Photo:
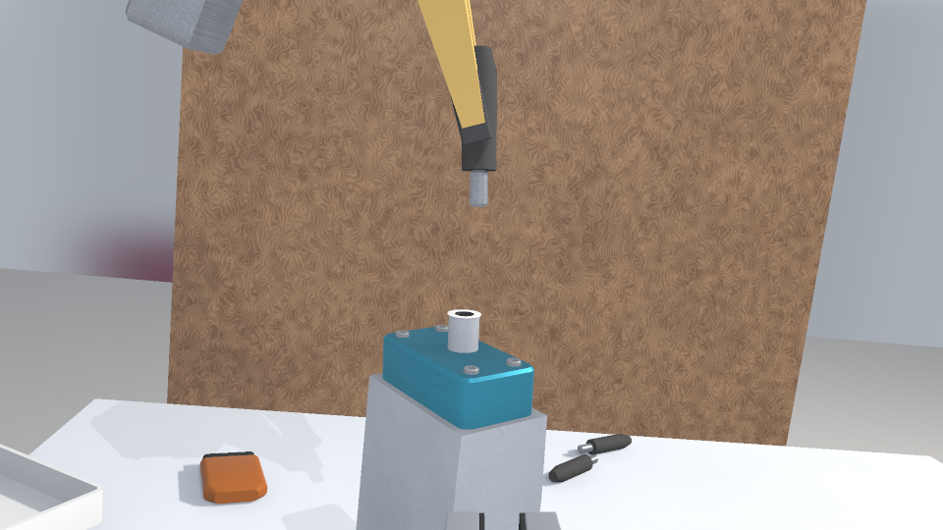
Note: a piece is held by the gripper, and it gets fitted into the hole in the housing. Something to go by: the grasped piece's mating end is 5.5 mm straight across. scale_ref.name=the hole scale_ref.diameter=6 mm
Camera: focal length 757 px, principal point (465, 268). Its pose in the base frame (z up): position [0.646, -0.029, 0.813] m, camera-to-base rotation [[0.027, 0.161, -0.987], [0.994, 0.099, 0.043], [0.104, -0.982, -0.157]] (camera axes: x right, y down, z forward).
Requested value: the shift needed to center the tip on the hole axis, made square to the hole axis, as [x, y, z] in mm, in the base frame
[2.7, -3.0, -0.3]
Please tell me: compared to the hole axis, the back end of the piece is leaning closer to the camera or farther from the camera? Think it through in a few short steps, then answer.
If it were straight, the piece would be seen about 83° from end-on
It's seen about 92° from end-on
Its back end leans 92 - 83 = 9° farther from the camera, so its tip points closer to the camera
Answer: Farther
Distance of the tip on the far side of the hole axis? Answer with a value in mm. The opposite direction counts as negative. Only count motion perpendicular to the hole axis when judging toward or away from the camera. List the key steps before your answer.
Tip at (478, 206), hole at (464, 313)
Gap along the axis ≈ 32.8 mm
Pushed straight in, it lands at (473, 312)
Its miss has a component of 2.3 px farther from the camera
Scale that way ≈ 0.83 px/mm
Offset = 2.3 / 0.83 = 2.8 mm
Answer: 2.8
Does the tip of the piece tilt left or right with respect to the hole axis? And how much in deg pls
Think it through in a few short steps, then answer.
Tip at (478, 206)
30 mm back along its center line: (479, 106)
If it were straight, that would be at (483, 105)
The difference has a component of 4.0 px left
At about 3.37 px/mm, that's 4.0 / 3.37 = 1.2 mm
Its back end leans asin(1.2 / 30) = 2° that way, so its tip points right
Answer: Right, 2 degrees
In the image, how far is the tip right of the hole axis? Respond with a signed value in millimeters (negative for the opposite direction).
2.9
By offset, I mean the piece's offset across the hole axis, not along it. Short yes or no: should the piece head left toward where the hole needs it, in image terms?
Yes
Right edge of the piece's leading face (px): (485, 206)
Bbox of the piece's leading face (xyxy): [472, 206, 485, 207]
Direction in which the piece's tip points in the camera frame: [-0.01, 1.00, 0.05]
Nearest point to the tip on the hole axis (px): (469, 207)
